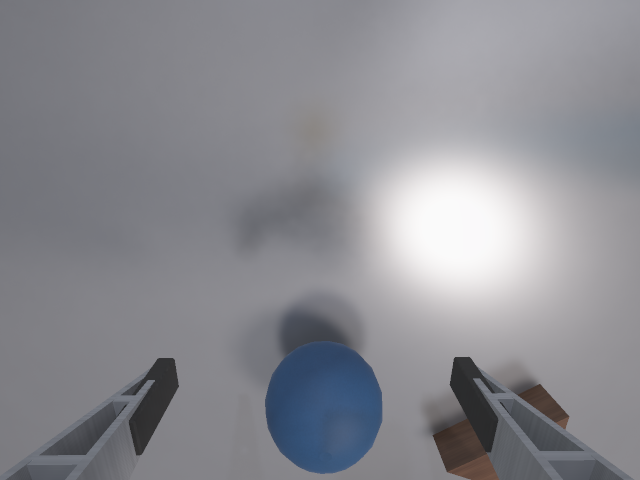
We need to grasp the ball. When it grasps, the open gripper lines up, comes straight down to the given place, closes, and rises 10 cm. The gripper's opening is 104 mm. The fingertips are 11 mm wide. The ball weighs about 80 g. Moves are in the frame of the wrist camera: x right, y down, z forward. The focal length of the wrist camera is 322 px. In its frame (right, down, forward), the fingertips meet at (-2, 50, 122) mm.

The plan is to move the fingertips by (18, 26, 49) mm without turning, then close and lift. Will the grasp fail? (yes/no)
no

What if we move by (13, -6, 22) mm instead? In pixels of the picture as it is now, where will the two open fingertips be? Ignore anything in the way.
(227, 338) and (459, 337)
